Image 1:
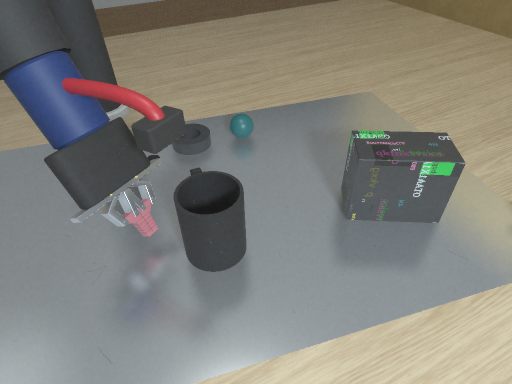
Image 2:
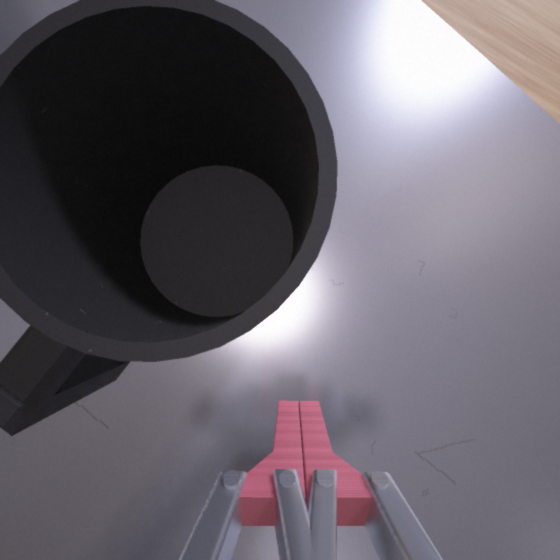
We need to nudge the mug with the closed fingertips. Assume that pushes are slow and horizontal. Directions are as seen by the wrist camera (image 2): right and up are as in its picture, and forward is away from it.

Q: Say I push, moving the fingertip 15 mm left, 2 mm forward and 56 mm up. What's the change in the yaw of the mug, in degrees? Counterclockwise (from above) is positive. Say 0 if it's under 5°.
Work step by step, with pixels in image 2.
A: The push goes from (297, 414) to (256, 261).
In image 2, it goes mostly up.
The center of mass is at (189, 239). Projected to the push's height, it's at (200, 247).
The push's line passes right of the center of mass.
Pushing up, right of the center of mass, turns it counterclockwise.
Answer: 14

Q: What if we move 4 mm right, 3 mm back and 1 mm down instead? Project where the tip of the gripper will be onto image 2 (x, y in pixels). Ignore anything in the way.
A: (308, 420)

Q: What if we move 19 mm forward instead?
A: (295, 396)

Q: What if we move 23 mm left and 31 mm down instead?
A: (234, 499)
